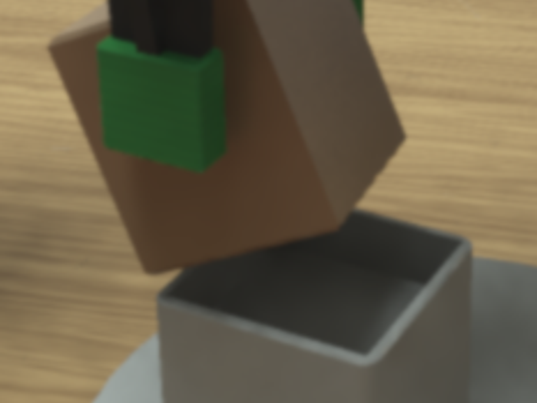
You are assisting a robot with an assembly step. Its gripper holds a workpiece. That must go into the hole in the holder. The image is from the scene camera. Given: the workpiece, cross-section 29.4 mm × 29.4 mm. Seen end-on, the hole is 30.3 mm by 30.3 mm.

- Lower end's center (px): (282, 208)
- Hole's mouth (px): (318, 267)
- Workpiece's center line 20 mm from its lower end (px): (227, 76)
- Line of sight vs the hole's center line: 57°
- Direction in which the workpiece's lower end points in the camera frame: [0.36, 0.92, 0.16]
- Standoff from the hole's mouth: 8 mm
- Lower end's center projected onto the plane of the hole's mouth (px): (283, 258)

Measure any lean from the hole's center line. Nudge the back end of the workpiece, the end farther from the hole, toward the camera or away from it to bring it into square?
Toward the camera

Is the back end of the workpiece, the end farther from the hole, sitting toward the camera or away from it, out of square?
Away from it

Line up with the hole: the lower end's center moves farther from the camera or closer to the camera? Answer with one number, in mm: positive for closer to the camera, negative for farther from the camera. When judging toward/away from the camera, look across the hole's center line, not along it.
2

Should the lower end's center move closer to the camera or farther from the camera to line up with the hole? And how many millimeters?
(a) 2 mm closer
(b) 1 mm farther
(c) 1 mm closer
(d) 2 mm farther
a

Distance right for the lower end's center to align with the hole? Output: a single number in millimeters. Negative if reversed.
5

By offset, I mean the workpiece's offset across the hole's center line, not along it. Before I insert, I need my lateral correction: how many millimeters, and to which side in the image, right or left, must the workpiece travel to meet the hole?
5 mm, right

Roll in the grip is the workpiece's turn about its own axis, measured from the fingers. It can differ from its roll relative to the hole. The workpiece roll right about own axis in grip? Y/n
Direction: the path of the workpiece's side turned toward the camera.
Yes

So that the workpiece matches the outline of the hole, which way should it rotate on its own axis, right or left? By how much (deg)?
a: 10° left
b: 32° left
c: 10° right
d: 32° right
a

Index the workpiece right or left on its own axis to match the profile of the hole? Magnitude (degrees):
Left, 10°
